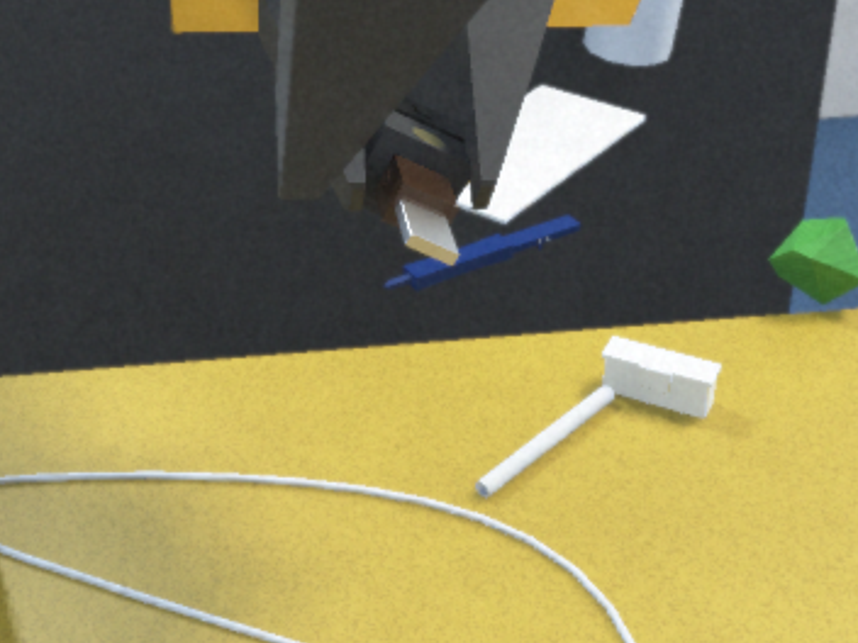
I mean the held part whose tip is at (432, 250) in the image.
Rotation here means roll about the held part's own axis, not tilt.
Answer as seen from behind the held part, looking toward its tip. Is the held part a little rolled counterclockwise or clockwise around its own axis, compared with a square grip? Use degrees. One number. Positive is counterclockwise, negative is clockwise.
26
